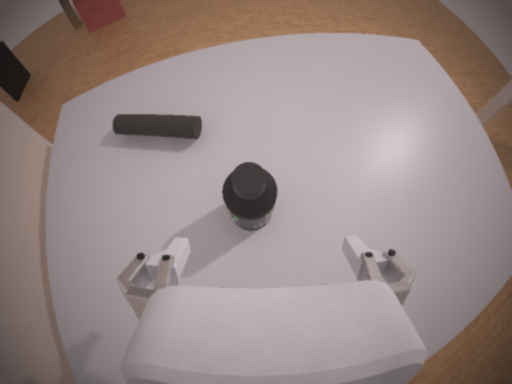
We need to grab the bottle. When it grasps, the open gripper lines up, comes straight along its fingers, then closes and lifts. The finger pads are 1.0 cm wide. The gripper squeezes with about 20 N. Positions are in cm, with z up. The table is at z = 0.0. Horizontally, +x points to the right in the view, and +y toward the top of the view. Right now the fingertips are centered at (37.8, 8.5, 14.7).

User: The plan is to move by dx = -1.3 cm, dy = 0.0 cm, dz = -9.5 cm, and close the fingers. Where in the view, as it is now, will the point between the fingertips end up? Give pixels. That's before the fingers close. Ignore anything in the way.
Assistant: (250, 254)

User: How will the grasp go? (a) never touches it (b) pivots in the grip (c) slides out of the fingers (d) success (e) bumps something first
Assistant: a

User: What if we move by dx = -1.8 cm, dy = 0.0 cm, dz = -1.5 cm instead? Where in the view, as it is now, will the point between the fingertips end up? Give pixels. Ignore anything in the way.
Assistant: (238, 248)

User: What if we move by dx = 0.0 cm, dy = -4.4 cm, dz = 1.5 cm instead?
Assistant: (269, 326)

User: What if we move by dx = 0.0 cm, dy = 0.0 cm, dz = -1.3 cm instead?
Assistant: (265, 248)

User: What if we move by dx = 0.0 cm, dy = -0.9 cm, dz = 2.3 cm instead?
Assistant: (269, 260)
